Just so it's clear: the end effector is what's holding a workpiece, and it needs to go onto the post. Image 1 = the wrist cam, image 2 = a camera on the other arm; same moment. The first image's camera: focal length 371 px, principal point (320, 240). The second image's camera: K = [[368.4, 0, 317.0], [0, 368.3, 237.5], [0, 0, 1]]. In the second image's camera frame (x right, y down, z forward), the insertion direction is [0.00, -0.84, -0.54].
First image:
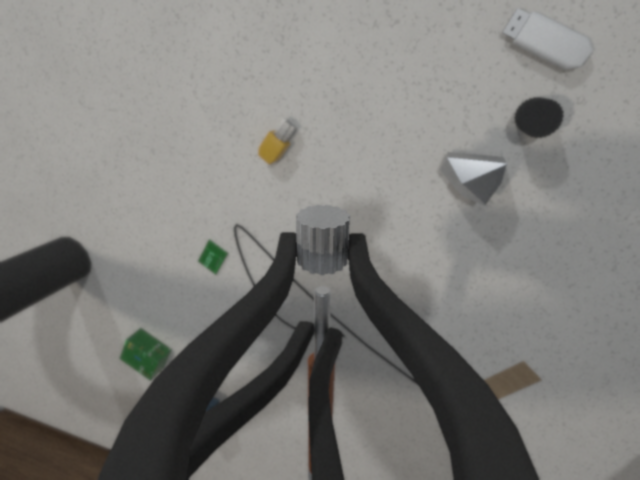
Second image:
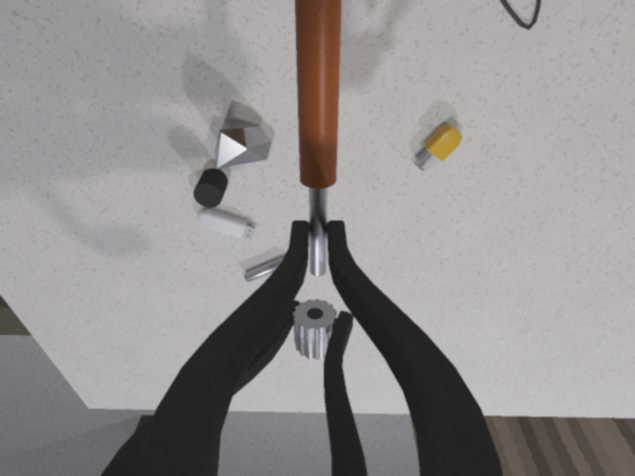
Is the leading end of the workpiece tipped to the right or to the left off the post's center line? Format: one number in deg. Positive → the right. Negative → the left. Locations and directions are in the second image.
0
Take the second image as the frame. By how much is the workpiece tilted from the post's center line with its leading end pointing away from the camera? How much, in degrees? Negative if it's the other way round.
0
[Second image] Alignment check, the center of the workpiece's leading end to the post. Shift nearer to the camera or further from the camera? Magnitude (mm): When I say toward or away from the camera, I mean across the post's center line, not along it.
5.1 mm further
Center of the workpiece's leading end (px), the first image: (322, 260)
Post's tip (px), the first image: (322, 290)
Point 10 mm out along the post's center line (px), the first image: (323, 268)
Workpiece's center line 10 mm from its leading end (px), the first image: (322, 235)
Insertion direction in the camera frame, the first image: [-0.01, 0.86, 0.50]
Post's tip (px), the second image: (318, 272)
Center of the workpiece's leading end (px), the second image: (315, 313)
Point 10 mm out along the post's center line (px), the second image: (318, 291)
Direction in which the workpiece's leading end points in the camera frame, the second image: [0.00, -0.84, -0.54]
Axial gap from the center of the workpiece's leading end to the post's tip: 17.2 mm
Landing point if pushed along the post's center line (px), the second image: (314, 280)
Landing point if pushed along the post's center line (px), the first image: (321, 298)
